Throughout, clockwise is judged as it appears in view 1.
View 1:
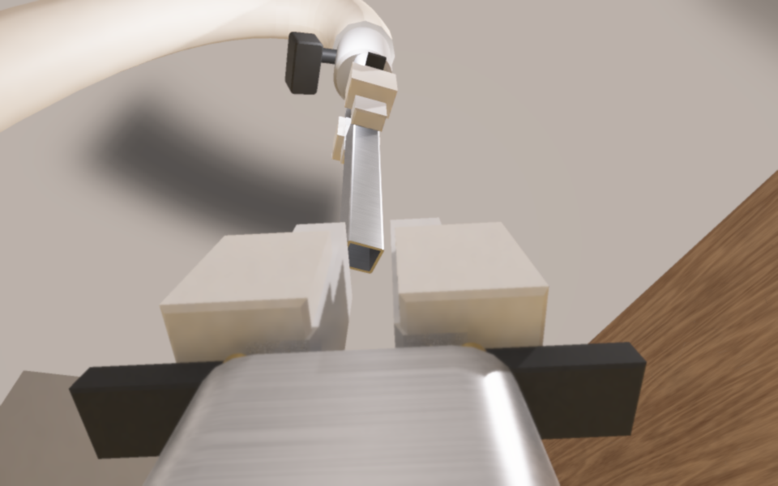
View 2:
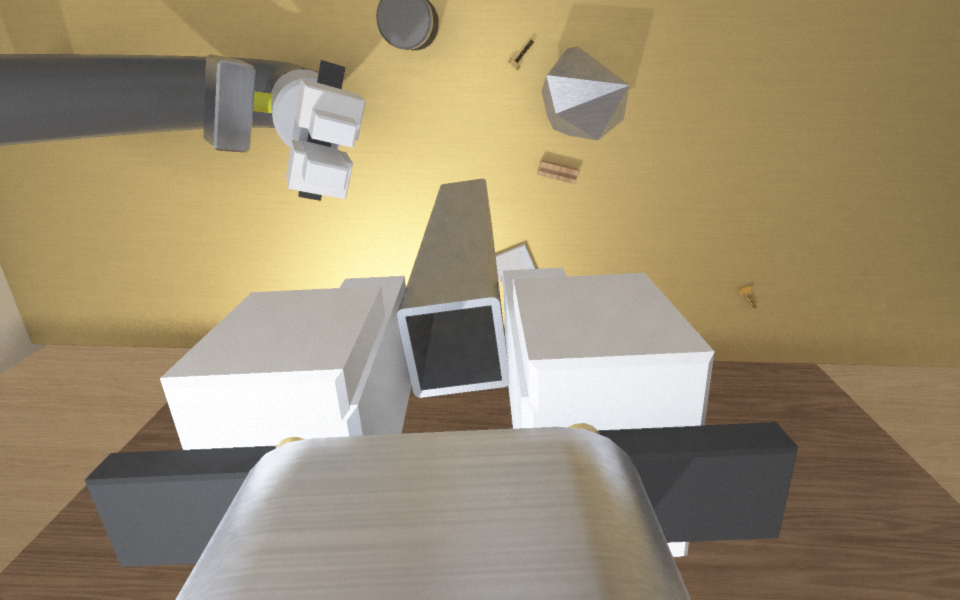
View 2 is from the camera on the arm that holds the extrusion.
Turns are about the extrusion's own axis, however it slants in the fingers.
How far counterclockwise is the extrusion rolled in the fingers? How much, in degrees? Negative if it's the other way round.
-5
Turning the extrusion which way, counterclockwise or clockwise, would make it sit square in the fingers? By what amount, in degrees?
5 degrees counterclockwise
